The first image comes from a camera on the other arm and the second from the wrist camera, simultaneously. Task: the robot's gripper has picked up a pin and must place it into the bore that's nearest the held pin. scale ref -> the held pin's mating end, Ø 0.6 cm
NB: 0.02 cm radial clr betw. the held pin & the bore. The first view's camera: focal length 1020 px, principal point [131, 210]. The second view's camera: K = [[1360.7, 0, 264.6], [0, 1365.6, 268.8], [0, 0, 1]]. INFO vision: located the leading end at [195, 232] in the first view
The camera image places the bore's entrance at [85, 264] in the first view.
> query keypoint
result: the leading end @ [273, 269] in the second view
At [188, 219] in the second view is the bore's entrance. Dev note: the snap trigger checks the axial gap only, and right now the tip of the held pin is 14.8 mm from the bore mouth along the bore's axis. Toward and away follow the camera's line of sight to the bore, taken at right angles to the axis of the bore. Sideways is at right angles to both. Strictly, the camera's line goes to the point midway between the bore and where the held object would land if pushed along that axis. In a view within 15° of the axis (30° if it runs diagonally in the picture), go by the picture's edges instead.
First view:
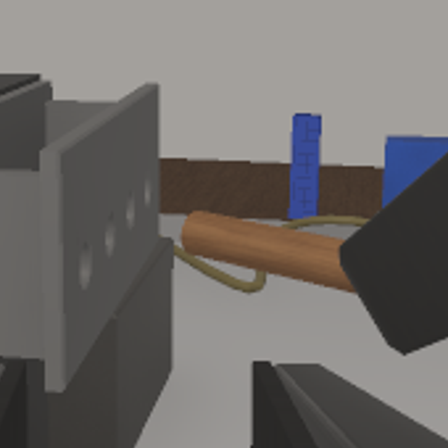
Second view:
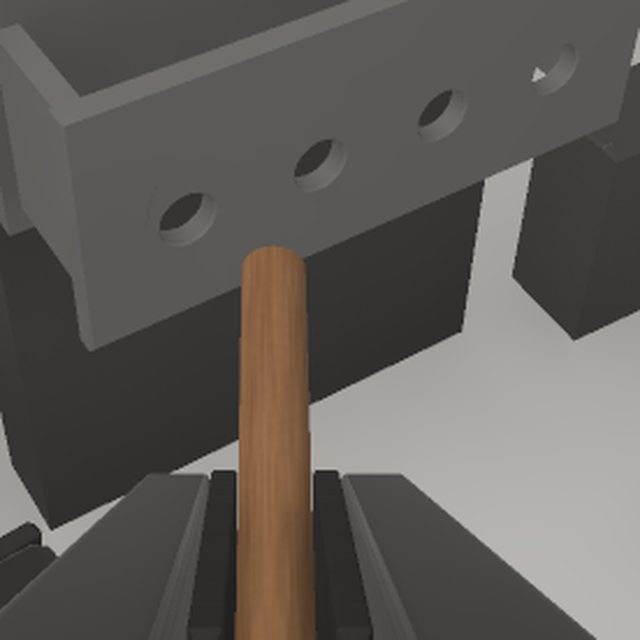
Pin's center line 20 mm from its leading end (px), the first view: [324, 261]
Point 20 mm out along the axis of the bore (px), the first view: [232, 272]
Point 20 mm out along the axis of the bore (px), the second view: [291, 343]
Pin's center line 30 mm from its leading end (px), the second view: [275, 539]
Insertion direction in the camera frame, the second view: [-0.52, -0.60, 0.60]
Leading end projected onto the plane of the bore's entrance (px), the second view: [196, 180]
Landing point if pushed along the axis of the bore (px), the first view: [87, 227]
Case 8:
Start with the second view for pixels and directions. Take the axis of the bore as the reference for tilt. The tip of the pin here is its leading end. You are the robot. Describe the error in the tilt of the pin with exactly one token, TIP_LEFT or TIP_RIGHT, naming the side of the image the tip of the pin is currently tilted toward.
TIP_RIGHT
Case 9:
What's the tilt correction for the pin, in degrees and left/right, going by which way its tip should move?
28° left
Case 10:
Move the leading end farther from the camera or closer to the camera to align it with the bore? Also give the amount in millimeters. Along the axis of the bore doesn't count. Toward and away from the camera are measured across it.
Farther, 3.8 mm
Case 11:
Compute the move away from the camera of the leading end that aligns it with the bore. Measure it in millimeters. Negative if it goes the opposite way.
+3.8
